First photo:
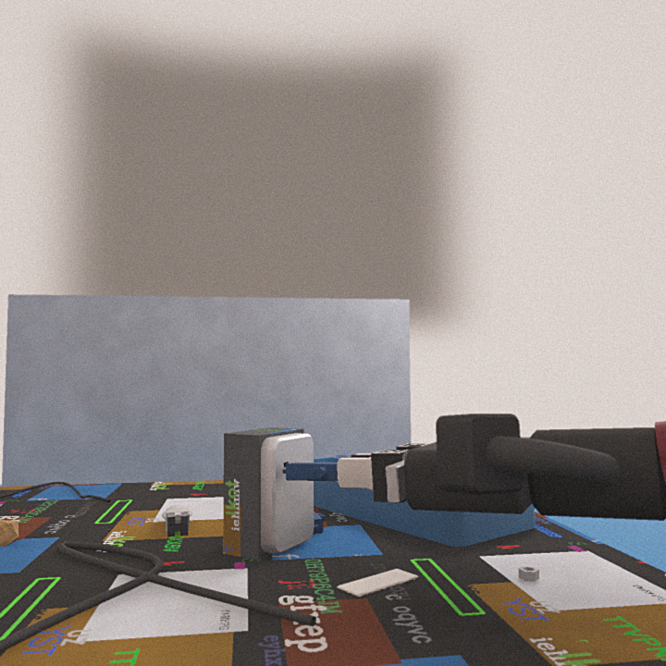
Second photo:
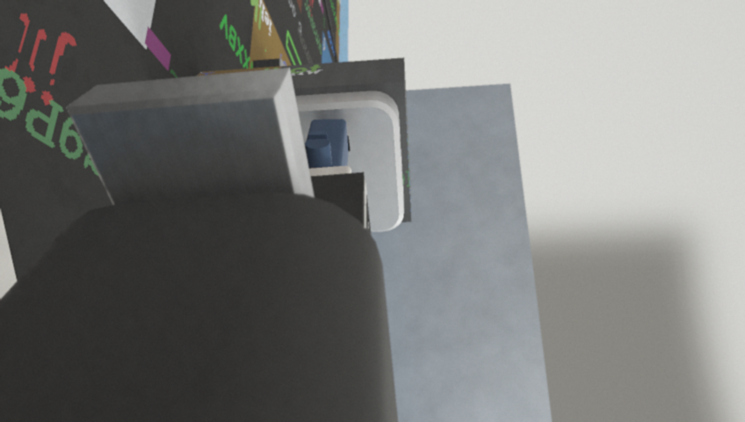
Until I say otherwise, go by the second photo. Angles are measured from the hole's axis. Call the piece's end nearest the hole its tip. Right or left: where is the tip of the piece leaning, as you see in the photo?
left
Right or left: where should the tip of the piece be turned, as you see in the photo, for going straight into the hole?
right
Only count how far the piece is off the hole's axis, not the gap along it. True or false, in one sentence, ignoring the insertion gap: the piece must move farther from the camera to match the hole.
True, it must move farther from the camera.
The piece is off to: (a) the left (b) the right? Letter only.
a
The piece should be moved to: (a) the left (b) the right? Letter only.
b
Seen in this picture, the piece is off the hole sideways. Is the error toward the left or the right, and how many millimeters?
Toward the left, 4.9 mm
